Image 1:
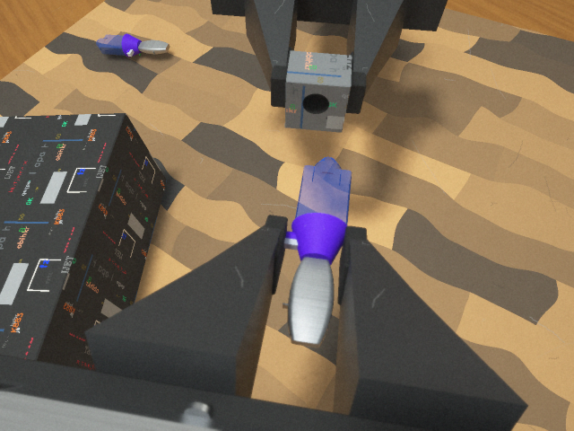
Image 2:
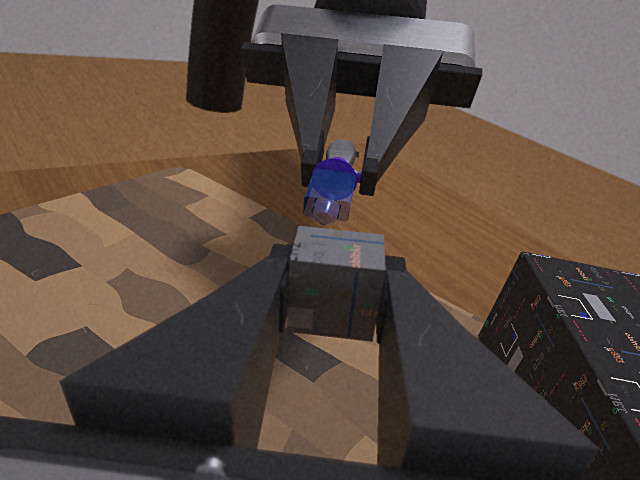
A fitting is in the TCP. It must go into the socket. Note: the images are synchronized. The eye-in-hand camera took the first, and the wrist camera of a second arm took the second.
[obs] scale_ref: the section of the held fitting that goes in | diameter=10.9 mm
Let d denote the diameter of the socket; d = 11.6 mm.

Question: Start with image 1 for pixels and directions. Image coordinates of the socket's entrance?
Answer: (315, 104)
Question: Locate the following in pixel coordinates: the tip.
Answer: (328, 161)
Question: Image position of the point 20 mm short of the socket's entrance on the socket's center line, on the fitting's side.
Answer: (312, 138)
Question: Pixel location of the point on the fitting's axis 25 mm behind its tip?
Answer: (322, 212)
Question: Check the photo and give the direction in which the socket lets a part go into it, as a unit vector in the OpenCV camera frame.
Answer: [0.10, -0.85, 0.51]
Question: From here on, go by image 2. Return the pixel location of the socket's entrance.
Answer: (338, 258)
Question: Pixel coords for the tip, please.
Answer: (323, 218)
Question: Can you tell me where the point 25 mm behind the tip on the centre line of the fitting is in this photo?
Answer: (332, 188)
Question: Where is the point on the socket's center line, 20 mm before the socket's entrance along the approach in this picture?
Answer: (341, 227)
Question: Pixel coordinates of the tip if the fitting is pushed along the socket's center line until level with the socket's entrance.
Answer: (316, 261)
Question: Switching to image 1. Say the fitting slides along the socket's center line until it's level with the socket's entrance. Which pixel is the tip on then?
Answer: (331, 109)
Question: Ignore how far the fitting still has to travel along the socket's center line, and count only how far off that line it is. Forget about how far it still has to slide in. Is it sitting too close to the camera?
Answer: No
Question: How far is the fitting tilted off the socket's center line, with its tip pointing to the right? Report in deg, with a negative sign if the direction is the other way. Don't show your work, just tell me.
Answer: 3
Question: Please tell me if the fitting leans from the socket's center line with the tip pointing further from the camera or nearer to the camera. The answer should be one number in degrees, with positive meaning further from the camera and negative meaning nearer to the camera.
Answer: 3
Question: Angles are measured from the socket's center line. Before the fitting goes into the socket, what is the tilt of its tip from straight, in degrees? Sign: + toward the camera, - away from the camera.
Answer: -3°
